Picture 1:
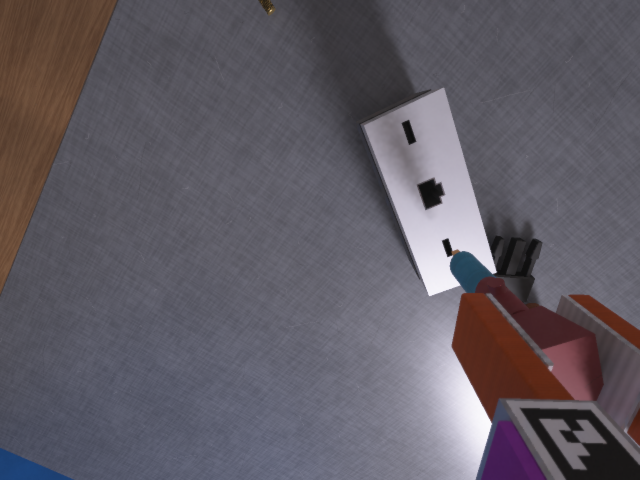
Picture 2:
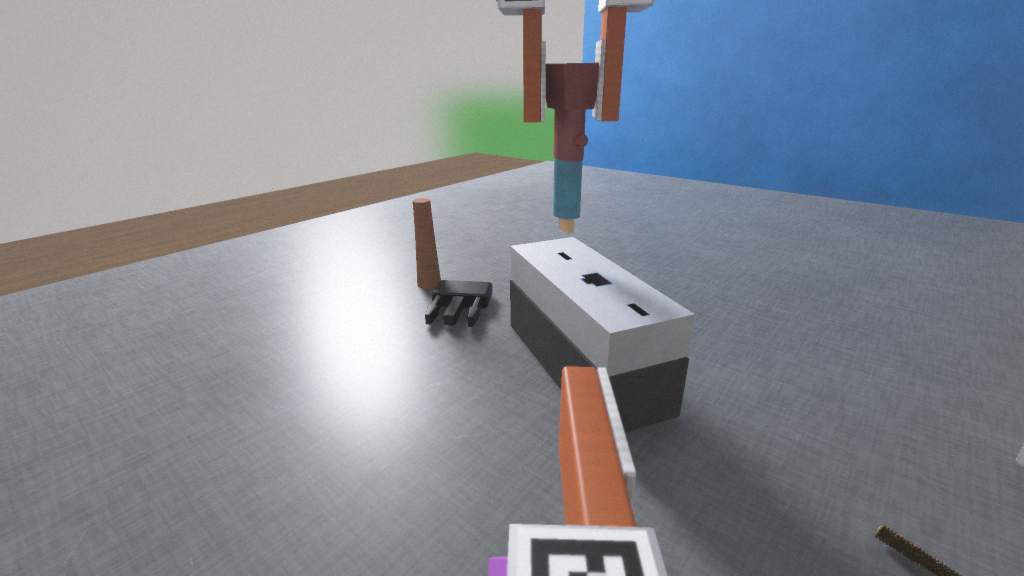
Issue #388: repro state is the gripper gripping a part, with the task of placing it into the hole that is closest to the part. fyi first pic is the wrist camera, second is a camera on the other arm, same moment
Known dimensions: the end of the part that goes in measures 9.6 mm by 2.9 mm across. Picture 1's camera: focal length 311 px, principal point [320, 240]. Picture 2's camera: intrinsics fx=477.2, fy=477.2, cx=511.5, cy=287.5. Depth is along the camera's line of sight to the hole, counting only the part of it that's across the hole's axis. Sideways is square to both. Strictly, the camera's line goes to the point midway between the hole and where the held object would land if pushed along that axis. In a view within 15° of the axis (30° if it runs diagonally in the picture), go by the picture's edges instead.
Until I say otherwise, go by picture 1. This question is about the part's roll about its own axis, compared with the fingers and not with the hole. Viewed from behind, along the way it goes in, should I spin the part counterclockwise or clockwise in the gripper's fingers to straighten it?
clockwise

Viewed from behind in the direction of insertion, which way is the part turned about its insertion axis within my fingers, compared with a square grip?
Anticlockwise
